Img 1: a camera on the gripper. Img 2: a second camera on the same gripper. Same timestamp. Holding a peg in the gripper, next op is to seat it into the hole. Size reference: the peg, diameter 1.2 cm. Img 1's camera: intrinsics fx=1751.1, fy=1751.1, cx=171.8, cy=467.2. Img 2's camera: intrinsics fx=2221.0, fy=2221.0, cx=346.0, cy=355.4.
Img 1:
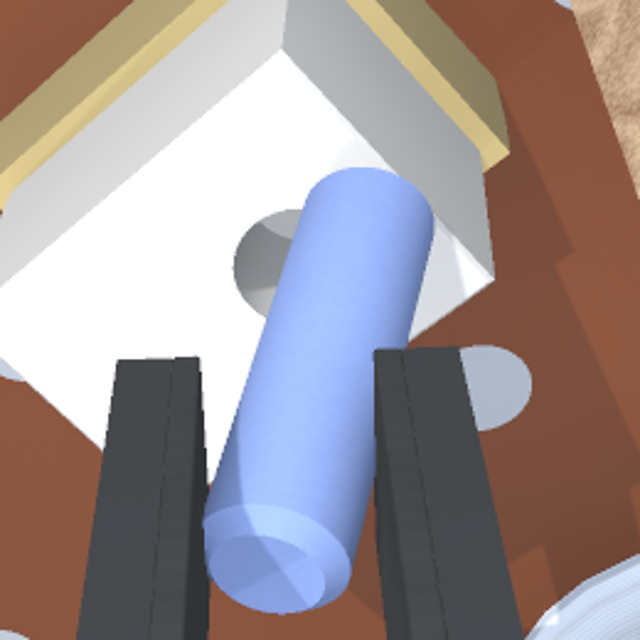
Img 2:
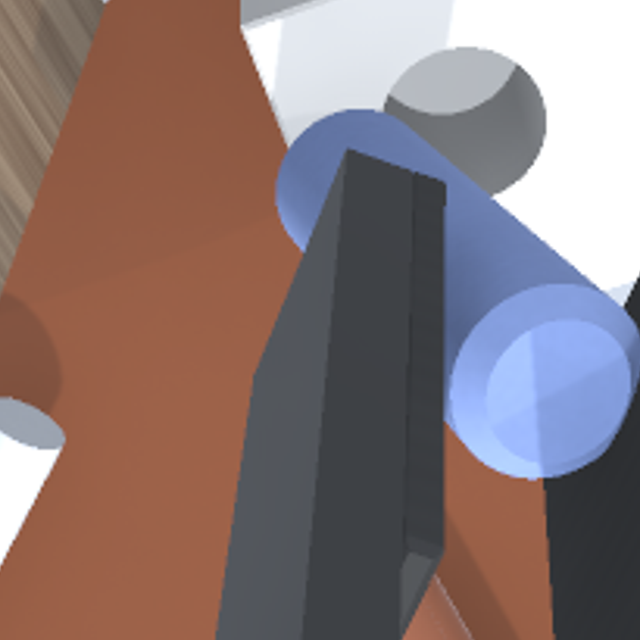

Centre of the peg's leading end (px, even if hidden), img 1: (371, 210)
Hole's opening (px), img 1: (299, 268)
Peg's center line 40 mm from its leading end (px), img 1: (278, 534)
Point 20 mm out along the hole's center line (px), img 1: (290, 381)
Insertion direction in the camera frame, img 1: [0.10, -0.57, 0.82]
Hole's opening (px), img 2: (463, 126)
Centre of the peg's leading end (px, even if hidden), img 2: (348, 181)
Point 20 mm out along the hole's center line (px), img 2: (489, 240)
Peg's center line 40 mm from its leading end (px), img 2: (533, 367)
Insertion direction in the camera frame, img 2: [-0.04, -0.47, 0.88]
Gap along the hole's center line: 1 mm
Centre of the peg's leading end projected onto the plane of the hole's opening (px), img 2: (347, 174)
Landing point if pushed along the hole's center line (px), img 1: (371, 204)
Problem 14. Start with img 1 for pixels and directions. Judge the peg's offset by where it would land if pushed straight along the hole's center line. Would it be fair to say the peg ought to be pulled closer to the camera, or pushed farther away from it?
pushed
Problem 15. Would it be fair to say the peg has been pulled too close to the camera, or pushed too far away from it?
pulled
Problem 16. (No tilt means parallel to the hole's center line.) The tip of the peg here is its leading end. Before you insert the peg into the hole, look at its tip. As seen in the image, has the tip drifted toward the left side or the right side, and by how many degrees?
The right side, 9 degrees
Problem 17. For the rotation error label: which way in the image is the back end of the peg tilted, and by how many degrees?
Left, 9°
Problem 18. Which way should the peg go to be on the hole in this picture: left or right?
left
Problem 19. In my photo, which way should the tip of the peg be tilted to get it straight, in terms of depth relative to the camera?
Away from the camera
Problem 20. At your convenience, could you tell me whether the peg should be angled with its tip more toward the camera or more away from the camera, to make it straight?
Away
